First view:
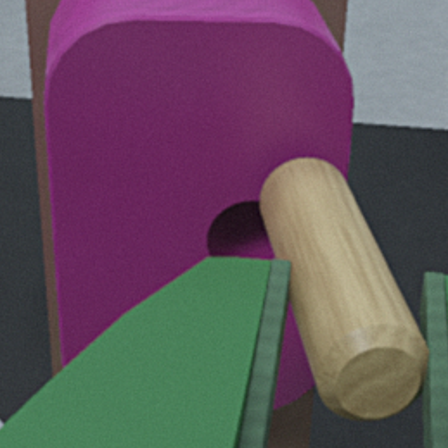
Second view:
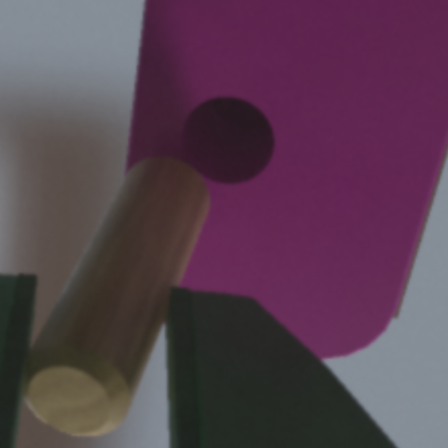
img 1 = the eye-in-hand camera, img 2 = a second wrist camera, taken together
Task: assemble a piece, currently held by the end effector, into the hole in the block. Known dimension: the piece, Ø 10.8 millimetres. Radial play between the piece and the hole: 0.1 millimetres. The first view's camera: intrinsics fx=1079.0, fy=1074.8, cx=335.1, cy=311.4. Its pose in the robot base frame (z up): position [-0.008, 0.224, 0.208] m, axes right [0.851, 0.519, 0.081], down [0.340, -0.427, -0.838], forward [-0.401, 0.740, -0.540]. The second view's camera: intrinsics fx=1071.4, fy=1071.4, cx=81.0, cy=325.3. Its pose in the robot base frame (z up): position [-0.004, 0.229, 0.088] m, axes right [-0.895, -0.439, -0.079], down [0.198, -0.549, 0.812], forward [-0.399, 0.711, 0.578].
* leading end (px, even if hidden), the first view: (302, 194)
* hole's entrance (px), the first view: (250, 239)
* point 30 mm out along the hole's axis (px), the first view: (287, 382)
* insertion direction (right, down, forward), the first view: [-0.19, -0.54, 0.82]
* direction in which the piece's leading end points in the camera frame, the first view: [-0.20, -0.51, 0.84]
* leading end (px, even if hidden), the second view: (167, 191)
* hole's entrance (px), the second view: (227, 141)
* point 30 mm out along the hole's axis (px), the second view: (172, 268)
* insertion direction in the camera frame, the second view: [0.28, -0.54, 0.79]
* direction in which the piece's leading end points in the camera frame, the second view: [0.28, -0.57, 0.77]
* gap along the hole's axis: 1.7 mm
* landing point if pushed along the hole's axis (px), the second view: (171, 185)
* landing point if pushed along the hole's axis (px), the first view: (299, 188)

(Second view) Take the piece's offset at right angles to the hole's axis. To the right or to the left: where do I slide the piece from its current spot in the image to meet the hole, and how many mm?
To the right, 3.9 mm

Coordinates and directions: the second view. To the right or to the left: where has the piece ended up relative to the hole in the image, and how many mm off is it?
To the left, 3.9 mm

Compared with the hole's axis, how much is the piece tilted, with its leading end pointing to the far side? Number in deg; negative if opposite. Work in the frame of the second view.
-2

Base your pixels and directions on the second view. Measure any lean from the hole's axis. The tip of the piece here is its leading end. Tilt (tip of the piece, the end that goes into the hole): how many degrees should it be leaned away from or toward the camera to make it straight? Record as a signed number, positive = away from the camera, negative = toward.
2°

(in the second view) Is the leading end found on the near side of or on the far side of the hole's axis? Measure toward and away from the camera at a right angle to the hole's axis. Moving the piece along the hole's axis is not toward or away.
far side

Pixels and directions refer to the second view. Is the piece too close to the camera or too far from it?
Too far

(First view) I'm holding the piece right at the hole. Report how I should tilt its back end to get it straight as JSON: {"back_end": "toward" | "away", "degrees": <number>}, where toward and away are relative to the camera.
{"back_end": "away", "degrees": 2}
